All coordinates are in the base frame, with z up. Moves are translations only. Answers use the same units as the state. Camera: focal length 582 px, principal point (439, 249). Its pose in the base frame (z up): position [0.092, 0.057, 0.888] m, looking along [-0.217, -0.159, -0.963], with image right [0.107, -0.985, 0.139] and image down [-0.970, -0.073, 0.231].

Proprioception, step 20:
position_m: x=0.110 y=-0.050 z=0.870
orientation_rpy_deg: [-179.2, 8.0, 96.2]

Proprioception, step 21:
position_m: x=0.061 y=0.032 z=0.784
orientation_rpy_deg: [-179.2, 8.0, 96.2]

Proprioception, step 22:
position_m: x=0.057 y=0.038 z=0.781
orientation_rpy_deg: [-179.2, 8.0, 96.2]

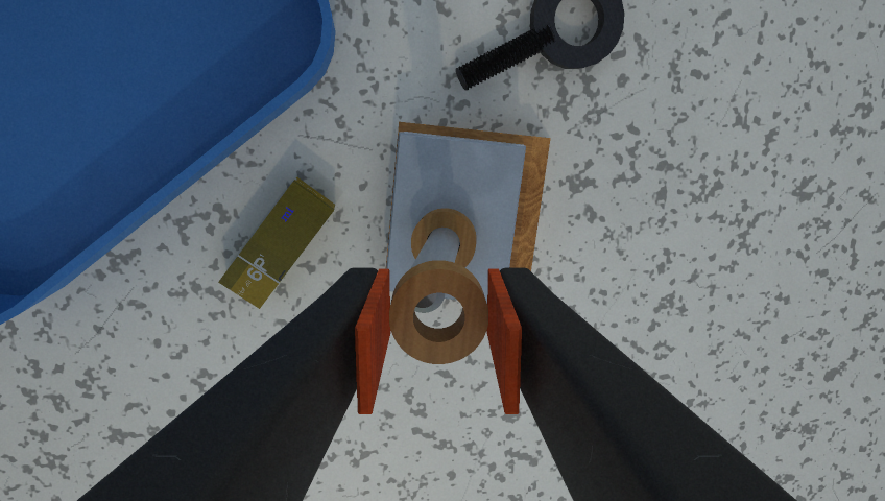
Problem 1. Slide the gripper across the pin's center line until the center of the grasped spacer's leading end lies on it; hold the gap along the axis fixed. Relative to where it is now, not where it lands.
x=0.001 y=0.004 z=-0.001

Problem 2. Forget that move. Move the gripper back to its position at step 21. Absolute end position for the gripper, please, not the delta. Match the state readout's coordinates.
x=0.061 y=0.032 z=0.784
